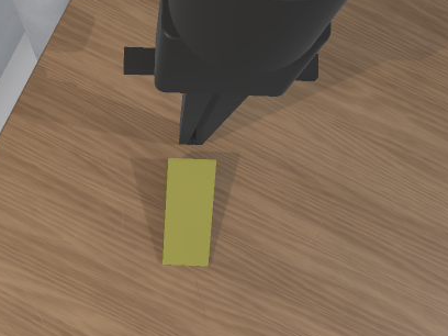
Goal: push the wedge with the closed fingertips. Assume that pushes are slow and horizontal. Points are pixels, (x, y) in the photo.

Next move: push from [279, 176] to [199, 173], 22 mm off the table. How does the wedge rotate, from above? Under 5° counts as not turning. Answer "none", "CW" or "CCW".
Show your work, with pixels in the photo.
In the photo, it goes mostly left.
The center of mass is at [188, 201].
The push's line passes above the center of mass.
Pushing left, above the center of mass, turns it counterclockwise.
Answer: CCW
